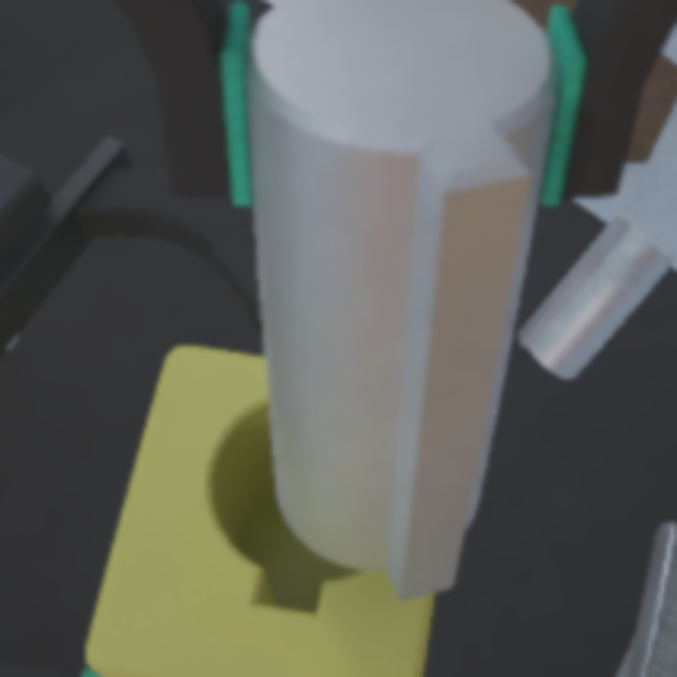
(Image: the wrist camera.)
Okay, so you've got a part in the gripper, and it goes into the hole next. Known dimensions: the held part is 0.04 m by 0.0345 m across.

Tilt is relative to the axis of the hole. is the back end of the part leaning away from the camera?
yes

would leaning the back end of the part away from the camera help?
no

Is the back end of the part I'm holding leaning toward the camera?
No.

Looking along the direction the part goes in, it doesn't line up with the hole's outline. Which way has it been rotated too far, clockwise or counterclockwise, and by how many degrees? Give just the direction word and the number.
counterclockwise 28

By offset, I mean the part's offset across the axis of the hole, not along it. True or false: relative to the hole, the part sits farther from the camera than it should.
False

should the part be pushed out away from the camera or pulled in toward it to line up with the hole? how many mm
pushed out away from the camera, 2.8 mm

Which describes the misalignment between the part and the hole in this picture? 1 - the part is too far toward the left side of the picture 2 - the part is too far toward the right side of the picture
2

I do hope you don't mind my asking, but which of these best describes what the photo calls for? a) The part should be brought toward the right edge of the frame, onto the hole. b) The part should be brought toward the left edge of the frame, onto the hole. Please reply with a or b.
b
